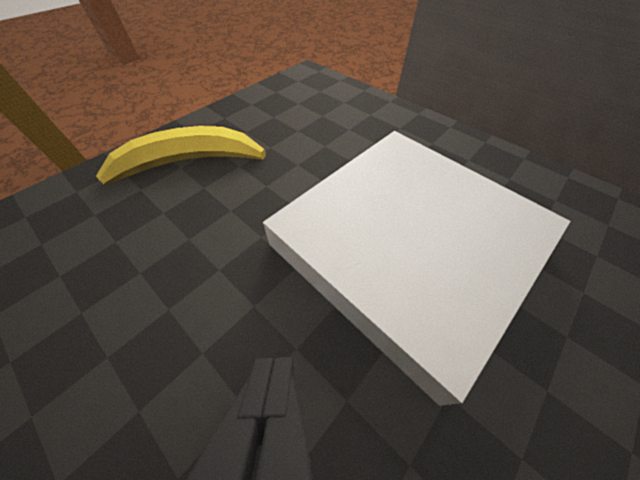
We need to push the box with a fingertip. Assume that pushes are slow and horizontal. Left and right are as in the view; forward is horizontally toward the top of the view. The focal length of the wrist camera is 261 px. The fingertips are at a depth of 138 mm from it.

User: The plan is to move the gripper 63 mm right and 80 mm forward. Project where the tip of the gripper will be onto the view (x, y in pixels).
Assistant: [376, 243]

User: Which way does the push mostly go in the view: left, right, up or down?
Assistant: up

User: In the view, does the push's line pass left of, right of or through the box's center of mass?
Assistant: Left of it

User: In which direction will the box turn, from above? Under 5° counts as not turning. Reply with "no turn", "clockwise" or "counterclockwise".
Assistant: clockwise

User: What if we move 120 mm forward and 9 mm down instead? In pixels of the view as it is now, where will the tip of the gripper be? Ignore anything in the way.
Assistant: [290, 209]

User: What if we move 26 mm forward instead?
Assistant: [279, 321]
